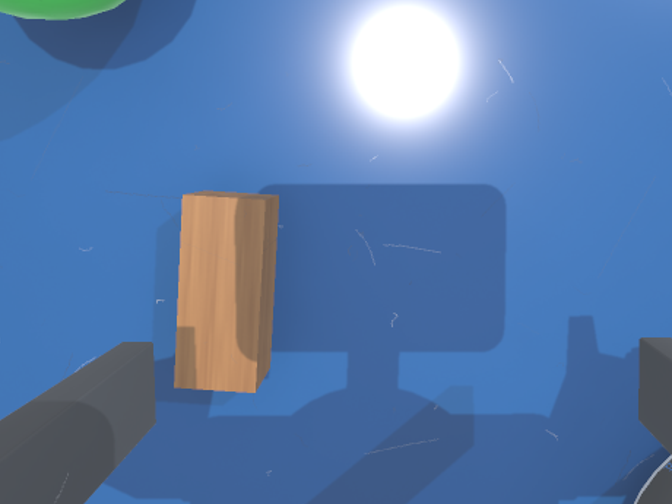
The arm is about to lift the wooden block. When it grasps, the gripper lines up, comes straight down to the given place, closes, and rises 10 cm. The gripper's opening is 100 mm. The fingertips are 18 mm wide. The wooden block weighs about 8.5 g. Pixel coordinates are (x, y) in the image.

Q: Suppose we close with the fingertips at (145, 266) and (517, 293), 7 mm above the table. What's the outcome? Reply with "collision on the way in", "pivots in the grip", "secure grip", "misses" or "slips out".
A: secure grip
